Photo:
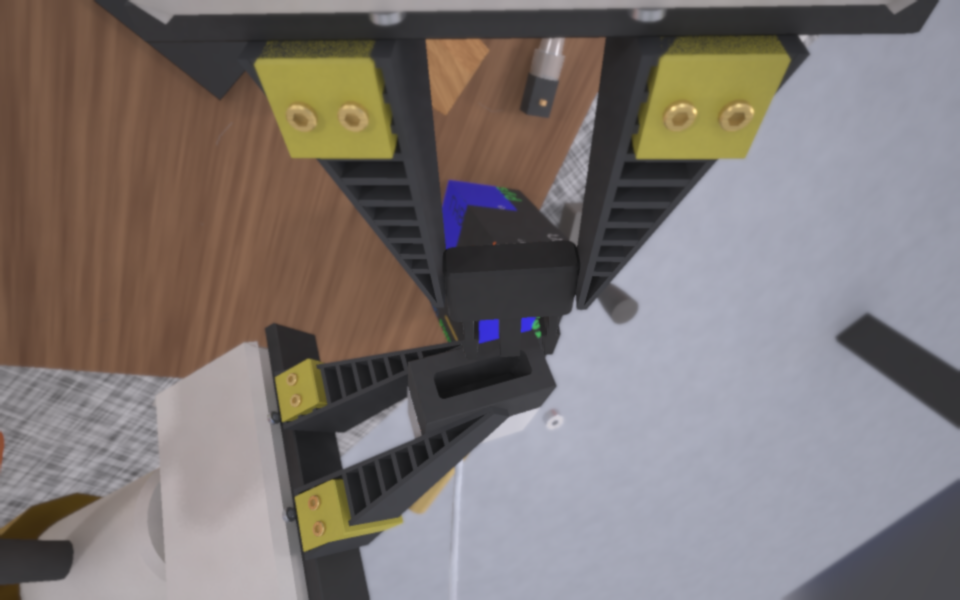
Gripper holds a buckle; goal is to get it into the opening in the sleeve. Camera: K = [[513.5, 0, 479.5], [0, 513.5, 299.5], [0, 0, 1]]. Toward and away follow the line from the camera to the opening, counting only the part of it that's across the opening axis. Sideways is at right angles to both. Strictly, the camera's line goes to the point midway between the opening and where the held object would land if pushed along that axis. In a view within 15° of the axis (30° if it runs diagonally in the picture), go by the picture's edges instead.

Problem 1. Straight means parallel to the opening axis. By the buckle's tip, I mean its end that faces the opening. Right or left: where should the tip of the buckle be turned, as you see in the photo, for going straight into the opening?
left
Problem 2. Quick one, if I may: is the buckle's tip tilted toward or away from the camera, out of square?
Toward
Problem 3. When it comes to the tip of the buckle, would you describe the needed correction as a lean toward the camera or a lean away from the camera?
Away
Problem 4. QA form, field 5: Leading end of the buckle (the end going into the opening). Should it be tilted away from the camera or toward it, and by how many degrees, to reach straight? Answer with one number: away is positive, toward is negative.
4.4°
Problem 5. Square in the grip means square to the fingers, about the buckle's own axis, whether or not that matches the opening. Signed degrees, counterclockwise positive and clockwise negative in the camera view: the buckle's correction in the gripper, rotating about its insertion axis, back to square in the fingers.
-5.6°
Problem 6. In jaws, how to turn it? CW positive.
+5.6°
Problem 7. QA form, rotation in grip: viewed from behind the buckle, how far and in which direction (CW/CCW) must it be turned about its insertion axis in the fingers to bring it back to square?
5.6° CW
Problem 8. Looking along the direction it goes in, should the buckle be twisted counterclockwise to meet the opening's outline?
Yes.
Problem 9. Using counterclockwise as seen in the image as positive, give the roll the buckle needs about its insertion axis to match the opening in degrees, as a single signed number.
16.3
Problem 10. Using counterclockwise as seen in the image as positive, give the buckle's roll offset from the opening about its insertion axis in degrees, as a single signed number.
-16.3
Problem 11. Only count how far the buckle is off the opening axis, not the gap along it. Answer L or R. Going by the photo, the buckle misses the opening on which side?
R
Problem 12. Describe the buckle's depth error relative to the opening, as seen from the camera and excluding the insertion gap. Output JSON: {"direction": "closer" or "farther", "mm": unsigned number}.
{"direction": "farther", "mm": 9.4}
